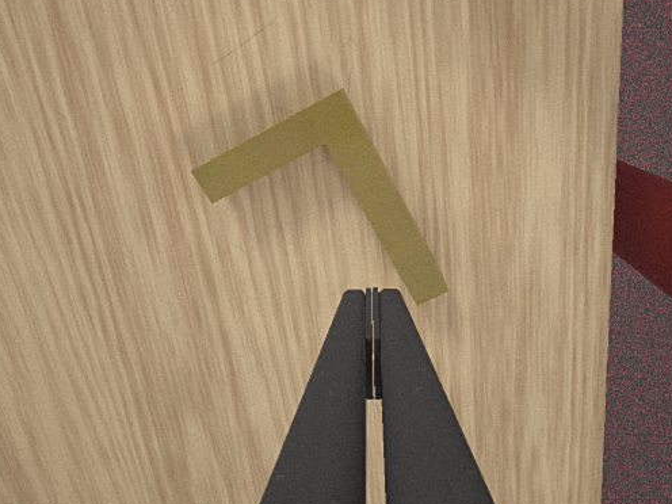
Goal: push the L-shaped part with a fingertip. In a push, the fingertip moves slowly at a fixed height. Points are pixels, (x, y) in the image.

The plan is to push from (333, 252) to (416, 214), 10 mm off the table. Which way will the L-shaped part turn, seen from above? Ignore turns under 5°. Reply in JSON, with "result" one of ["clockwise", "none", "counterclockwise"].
{"result": "counterclockwise"}
